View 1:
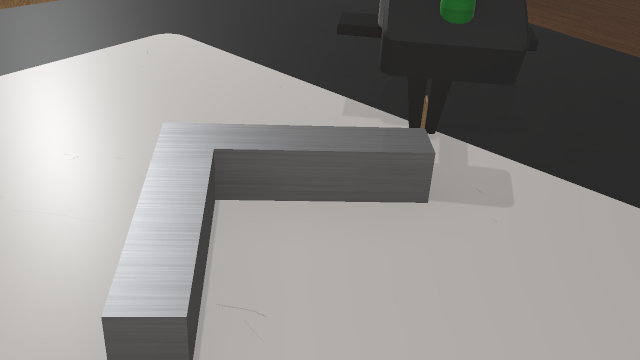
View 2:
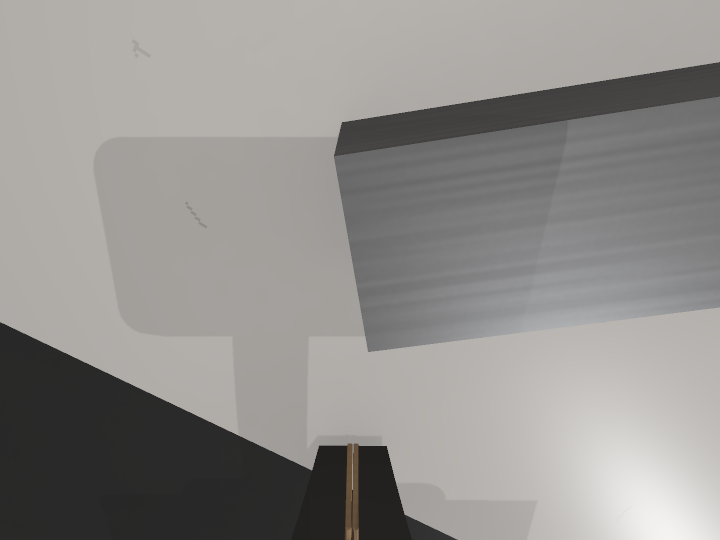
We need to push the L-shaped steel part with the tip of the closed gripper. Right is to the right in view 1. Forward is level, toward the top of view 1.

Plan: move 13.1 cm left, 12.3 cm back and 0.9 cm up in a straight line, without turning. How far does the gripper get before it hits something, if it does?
About 6.1 cm
